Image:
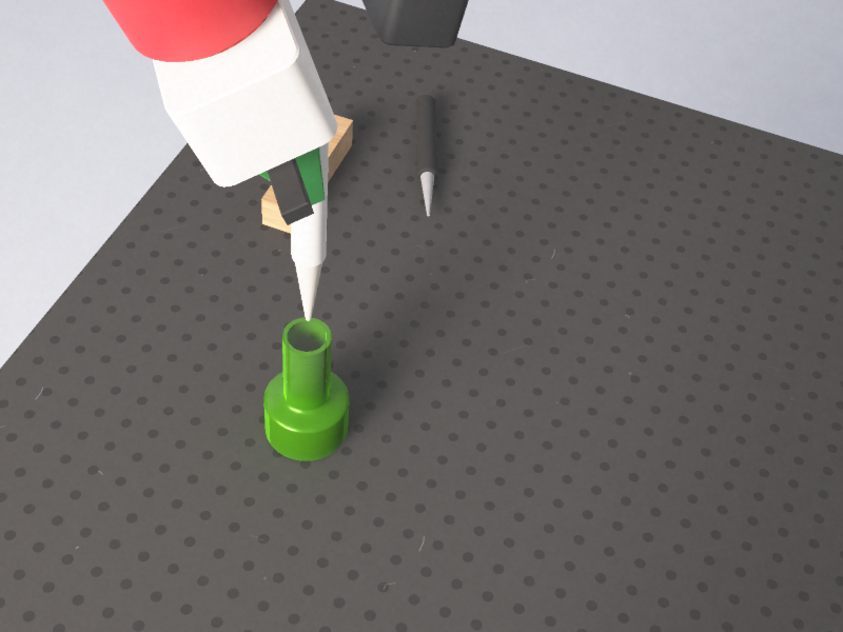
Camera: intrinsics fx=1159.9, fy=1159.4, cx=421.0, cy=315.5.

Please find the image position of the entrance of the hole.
[306, 336]
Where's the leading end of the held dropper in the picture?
[308, 318]
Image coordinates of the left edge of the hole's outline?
[287, 336]
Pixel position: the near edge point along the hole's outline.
[306, 351]
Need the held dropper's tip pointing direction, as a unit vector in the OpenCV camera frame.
[-0.08, 0.64, 0.76]
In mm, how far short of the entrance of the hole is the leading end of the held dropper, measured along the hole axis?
8.9 mm
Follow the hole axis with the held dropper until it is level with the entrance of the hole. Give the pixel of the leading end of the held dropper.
[308, 331]
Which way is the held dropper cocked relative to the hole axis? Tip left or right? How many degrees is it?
0 degrees
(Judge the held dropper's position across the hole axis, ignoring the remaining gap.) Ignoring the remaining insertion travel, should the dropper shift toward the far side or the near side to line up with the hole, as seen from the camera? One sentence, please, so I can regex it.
It should shift toward the near side.
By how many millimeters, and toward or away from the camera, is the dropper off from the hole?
2.5 mm away from the camera.
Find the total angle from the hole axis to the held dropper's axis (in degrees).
0
